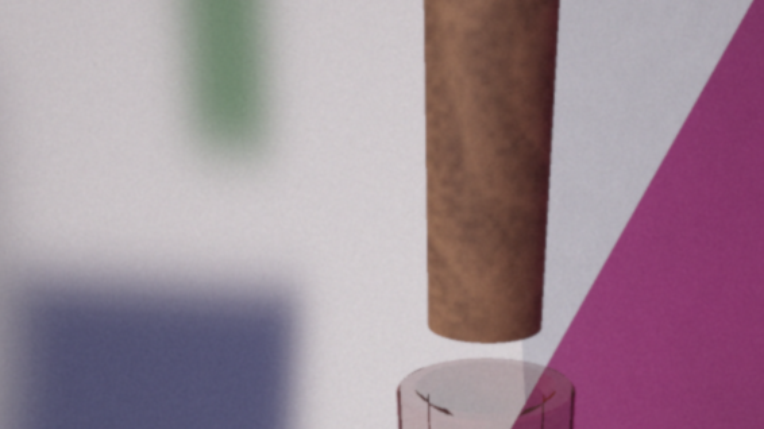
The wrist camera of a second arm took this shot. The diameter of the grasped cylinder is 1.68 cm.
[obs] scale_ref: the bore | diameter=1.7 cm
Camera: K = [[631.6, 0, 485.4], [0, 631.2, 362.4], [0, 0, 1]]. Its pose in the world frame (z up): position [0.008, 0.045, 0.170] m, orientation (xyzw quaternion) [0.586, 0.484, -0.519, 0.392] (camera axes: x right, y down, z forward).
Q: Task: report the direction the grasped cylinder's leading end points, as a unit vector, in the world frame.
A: [0.82, -0.56, -0.08]

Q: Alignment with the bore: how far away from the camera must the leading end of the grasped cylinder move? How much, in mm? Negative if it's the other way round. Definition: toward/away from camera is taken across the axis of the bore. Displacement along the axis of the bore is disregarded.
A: -4

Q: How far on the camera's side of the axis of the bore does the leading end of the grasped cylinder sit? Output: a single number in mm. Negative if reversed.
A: -4

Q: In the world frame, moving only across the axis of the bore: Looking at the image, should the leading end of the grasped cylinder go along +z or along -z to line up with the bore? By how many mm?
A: 0 mm

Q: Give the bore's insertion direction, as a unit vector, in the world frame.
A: [0.85, -0.52, -0.09]

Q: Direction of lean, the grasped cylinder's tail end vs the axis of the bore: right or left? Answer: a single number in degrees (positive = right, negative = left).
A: 1

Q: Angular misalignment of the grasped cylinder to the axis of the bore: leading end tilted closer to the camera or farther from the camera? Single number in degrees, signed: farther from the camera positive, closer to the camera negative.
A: 2

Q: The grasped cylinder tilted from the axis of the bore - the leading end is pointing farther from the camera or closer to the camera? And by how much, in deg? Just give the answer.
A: 2° farther

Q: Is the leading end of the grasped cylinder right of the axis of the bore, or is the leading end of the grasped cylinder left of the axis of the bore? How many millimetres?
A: 0 mm

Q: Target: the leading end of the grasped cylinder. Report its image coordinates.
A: (484, 324)

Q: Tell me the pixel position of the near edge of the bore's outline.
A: (485, 408)

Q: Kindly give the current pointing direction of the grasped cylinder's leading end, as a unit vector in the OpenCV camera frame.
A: [-0.02, 0.93, 0.36]

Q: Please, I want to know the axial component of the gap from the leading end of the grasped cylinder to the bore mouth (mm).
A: 8

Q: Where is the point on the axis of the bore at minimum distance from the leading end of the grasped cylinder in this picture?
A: (485, 332)

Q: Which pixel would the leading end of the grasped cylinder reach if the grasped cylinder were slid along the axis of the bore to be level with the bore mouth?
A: (484, 375)

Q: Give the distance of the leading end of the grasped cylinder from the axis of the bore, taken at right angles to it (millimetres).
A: 4
